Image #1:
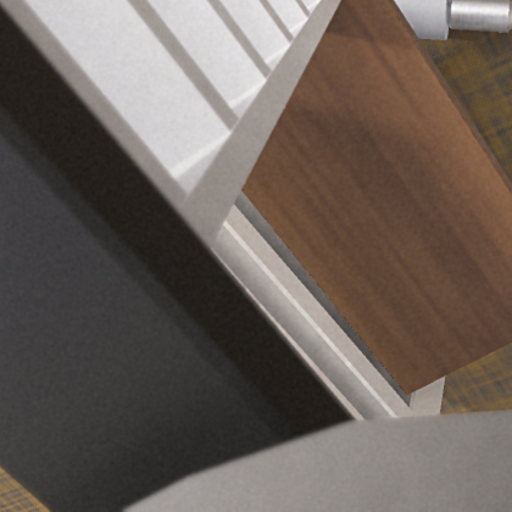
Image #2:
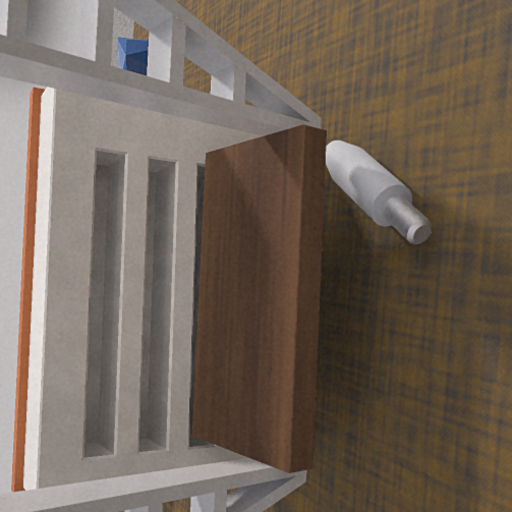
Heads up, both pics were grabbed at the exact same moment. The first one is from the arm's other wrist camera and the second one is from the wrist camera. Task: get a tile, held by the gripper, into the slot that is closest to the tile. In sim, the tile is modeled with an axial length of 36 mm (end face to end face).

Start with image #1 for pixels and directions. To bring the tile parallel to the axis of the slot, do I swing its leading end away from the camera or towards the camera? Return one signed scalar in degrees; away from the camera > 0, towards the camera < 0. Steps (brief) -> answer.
Leading end at (303, 255)
30 mm back along its center line: (455, 168)
If it were straight, that would be at (451, 175)
The difference has a component of 8.5 px away from the camera
At about 2.08 px/mm, that's 8.5 / 2.08 = 4.1 mm
Its tail end leans asin(4.1 / 30) = 8° that way, so its leading end points towards the camera
So: 8

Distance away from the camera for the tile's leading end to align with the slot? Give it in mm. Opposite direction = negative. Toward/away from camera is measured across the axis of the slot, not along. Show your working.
Image #1: leading end at (303, 255), slot at (306, 269)
Image #2: leading end at (209, 293), slot at (207, 304)
Let g be the gap along the axis, d the offset away from image #1's camera, and s the offset downward in image #1
s ≈ -2.4 mm
In image #1 it looks 0.6 mm out along the axis: 0.85 g + 0.53 d + 0.01 s = 0.6
In image #2 it looks 0.5 mm out along the axis: 0.38 g + 0.85 d - 0.36 s = 0.5
Solving: g = 1.4 mm, d = -1.0 mm
So: 1.0
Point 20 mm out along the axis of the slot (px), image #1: (401, 219)
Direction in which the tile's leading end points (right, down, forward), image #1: [-0.85, 0.48, 0.22]
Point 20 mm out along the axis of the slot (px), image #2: (245, 305)
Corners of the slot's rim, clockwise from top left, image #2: (199, 165), (223, 168), (214, 444), (190, 447)
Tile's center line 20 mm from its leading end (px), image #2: (259, 295)
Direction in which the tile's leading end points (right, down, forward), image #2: [-0.64, 0.00, 0.77]
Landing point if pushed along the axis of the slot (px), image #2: (207, 293)
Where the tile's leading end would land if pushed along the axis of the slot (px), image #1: (297, 259)

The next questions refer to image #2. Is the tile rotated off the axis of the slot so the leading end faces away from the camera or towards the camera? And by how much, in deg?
8 degrees towards

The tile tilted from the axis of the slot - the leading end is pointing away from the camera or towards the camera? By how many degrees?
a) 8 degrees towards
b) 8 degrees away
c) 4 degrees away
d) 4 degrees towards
a

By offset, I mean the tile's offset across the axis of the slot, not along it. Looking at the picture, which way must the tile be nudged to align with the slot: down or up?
Down
